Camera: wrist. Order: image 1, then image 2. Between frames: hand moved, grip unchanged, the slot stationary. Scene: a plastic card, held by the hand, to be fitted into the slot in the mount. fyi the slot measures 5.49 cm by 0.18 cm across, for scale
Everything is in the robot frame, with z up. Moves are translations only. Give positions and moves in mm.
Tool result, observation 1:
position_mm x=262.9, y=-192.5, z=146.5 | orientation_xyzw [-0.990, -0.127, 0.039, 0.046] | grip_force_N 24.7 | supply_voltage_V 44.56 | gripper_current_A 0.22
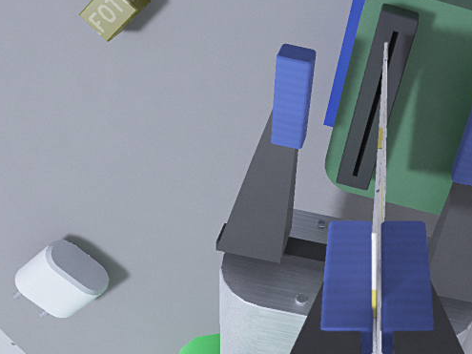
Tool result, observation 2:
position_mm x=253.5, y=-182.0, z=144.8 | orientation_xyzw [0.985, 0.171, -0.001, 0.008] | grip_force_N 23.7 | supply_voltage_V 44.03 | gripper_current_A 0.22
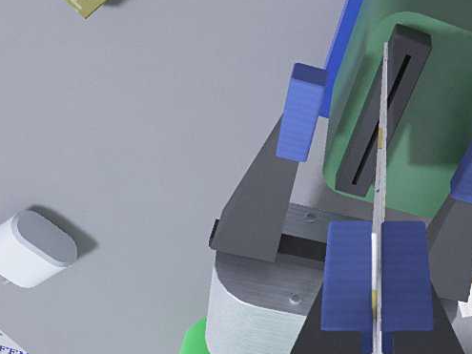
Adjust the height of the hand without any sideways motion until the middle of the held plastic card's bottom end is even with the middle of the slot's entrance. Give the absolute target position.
x=253.5, y=-182.0, z=140.6
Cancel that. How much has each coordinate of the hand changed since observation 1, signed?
x=-9.4, y=10.5, z=-1.7
